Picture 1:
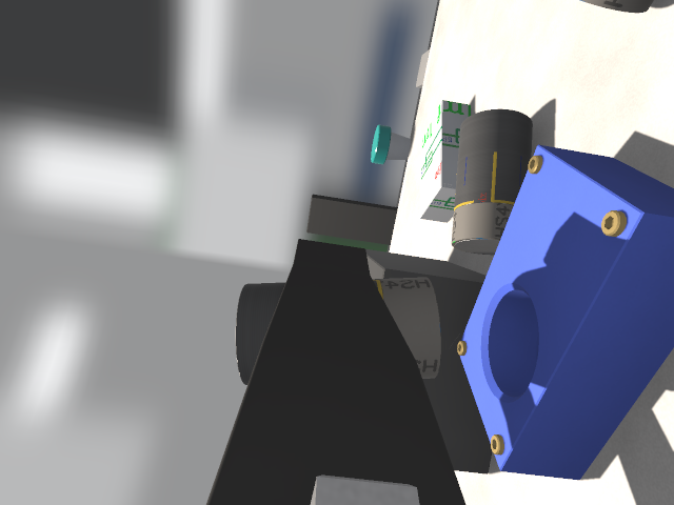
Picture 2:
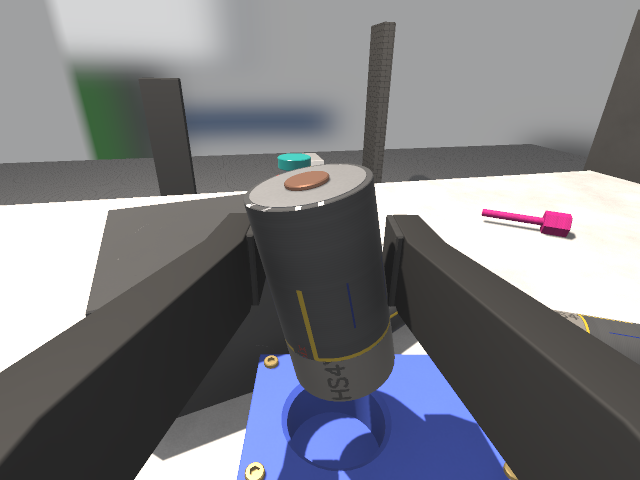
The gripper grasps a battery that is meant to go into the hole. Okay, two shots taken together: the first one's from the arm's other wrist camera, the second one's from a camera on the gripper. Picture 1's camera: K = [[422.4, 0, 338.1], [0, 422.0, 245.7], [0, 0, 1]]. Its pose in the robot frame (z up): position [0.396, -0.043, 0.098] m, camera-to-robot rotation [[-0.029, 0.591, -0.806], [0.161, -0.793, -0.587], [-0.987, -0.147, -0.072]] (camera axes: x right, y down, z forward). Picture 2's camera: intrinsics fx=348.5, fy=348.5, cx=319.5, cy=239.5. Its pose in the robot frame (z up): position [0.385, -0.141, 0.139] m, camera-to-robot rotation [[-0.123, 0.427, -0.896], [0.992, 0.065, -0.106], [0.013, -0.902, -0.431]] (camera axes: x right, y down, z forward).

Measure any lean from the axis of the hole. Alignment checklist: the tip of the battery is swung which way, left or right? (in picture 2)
right
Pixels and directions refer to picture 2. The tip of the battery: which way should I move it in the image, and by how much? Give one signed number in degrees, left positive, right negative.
11.1°
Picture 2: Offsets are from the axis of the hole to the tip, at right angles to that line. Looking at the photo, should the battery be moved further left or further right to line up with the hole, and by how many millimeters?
Further left, 1.7 mm
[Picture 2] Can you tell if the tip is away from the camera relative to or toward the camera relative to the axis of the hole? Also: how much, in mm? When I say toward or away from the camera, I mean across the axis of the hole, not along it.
Away, 0.2 mm
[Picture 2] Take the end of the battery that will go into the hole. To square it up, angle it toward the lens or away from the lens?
Toward the lens
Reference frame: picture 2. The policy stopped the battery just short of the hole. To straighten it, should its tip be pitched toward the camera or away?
Its tip should be pitched toward the camera.
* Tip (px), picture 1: [429, 326]
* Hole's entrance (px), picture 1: [506, 341]
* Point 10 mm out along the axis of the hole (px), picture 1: [477, 337]
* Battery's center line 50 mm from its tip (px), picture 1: [279, 332]
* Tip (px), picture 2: [344, 358]
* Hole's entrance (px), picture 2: [336, 415]
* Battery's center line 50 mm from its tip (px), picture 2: [315, 222]
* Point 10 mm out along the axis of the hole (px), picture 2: [337, 395]
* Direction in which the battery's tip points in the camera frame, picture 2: [0.18, 0.88, 0.45]
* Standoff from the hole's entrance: 27.2 mm
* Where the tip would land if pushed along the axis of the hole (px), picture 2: [340, 415]
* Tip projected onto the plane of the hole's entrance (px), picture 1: [507, 337]
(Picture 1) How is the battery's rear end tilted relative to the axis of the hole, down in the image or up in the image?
Down
